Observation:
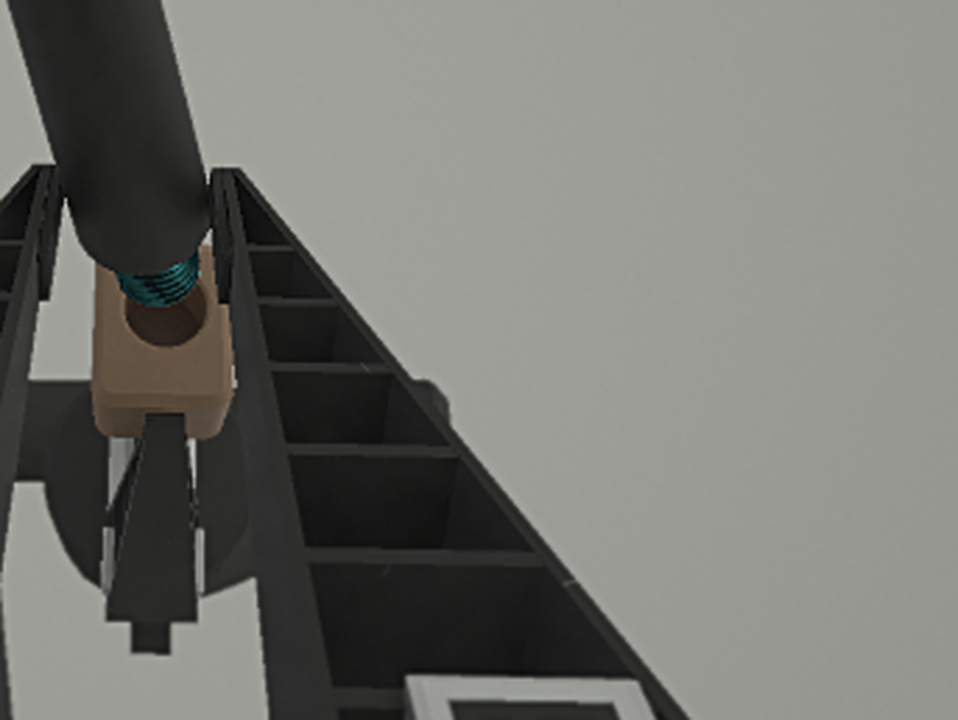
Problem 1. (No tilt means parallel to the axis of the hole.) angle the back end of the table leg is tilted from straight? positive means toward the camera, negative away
-7.1°

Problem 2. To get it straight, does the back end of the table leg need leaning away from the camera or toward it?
Toward the camera

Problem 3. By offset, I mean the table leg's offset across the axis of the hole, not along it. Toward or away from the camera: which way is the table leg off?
Toward the camera

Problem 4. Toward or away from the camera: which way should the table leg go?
Away from the camera

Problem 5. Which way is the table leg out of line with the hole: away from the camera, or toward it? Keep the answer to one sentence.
It is out of line toward the camera.

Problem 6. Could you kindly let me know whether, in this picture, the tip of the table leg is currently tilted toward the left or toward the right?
The tip is tilted toward the right.

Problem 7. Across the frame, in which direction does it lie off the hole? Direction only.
left
